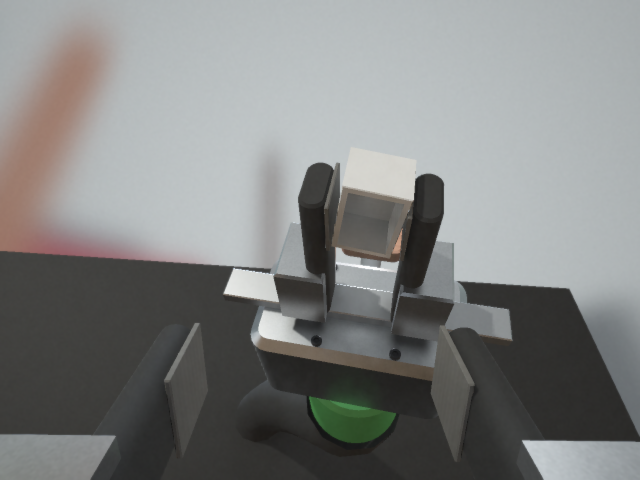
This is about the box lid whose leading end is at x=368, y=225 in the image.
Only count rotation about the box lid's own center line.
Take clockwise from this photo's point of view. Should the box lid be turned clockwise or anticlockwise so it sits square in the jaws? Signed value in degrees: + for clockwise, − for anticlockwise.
-8
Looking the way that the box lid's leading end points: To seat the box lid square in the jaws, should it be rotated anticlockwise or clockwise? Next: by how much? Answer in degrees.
clockwise, 8°
